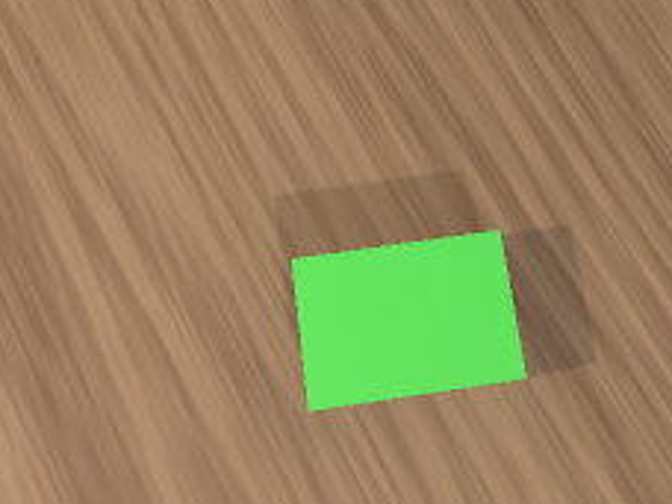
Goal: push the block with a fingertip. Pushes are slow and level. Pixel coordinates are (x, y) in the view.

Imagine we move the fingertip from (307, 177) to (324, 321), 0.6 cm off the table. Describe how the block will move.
It slides, and turns counterclockwise by about 25° (seen from above).

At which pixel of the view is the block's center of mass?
(406, 322)

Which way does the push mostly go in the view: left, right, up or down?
down
